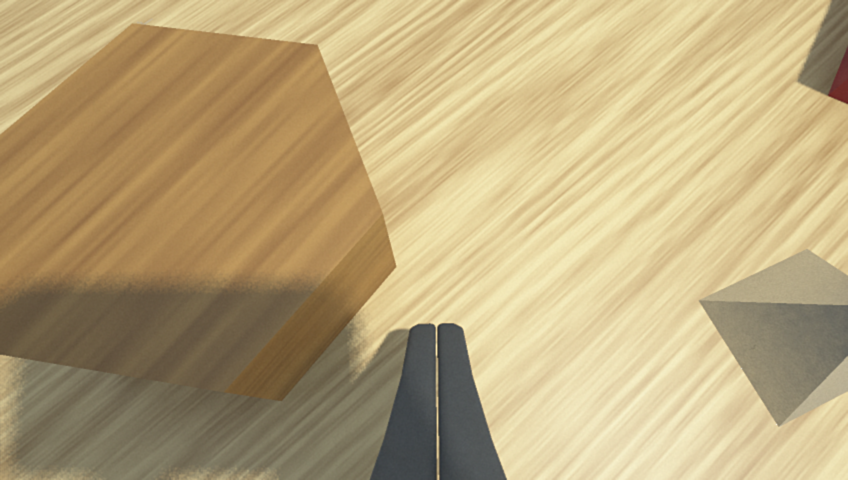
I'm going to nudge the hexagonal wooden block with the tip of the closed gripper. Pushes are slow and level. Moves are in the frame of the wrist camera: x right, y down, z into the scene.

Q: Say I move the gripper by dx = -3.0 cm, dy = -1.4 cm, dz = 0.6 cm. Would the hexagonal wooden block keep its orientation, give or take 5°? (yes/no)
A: yes

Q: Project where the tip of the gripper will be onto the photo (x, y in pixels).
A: (308, 266)

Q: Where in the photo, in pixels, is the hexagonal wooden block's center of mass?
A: (209, 218)

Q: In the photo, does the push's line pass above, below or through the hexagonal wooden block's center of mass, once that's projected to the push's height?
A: Through it

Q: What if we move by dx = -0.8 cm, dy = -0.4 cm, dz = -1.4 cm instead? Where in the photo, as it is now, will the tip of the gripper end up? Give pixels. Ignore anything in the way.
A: (398, 319)

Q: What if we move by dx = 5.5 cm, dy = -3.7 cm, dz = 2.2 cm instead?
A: (644, 174)
